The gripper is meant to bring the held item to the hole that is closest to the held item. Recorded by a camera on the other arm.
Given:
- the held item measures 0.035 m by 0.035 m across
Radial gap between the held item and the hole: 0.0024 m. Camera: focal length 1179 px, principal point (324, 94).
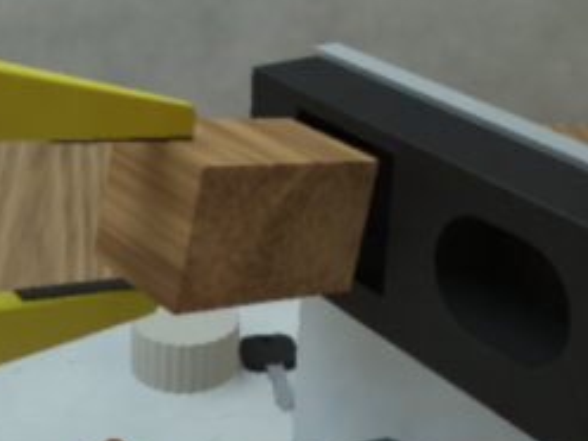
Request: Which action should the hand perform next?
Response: Swing the held item's tail end 8.2° down in the image and 8.3° away from the camera, pivoting on its tip. Shift the held item 1.8 mm towards the camera. Then guide it straight in.

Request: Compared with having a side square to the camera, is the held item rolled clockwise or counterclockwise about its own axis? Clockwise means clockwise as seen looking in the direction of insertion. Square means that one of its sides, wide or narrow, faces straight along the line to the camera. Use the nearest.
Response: clockwise
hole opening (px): (339, 200)
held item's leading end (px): (318, 202)
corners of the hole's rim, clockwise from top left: (297, 106), (394, 154), (383, 299), (290, 240)
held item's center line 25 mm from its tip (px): (244, 207)
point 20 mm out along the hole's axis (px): (277, 217)
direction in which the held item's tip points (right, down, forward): [0.73, 0.01, 0.69]
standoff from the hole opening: 5.3 mm
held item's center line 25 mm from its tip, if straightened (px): (239, 223)
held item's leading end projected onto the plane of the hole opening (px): (334, 198)
